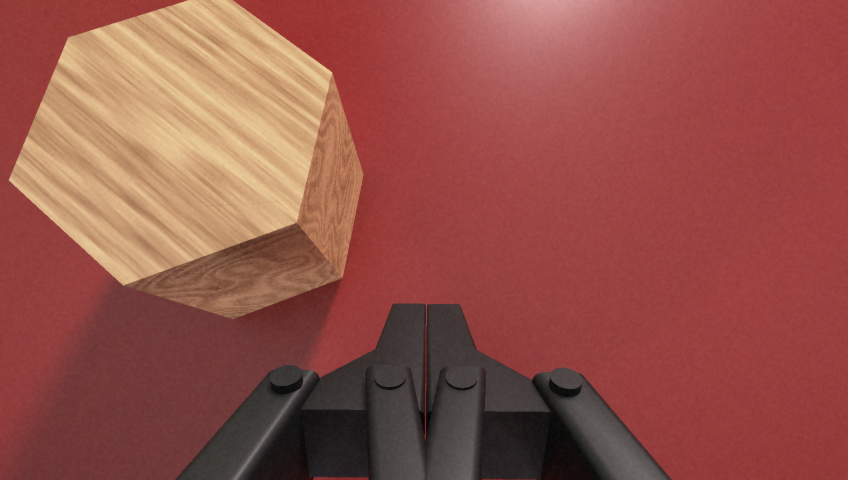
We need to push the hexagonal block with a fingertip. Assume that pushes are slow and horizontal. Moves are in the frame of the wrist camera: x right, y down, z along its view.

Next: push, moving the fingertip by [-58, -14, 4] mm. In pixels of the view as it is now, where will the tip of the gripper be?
[144, 262]

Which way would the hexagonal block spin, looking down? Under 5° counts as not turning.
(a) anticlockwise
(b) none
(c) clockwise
c

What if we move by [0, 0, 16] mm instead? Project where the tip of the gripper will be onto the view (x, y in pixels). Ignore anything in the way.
[425, 319]

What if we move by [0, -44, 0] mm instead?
[426, 111]
